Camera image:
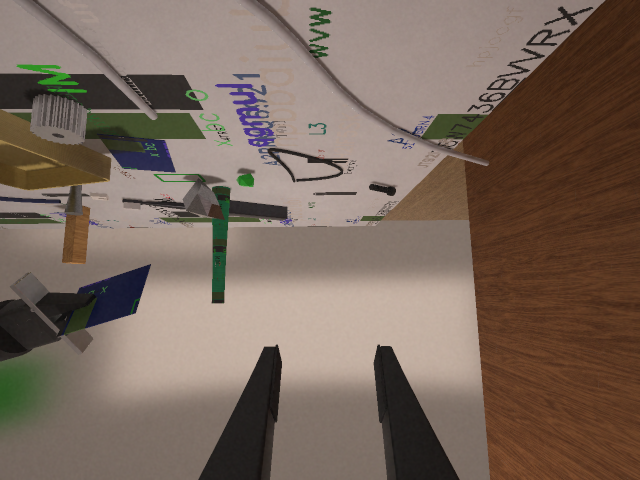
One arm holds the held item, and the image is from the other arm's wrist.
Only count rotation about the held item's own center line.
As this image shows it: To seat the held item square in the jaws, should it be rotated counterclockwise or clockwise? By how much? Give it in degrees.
18° clockwise
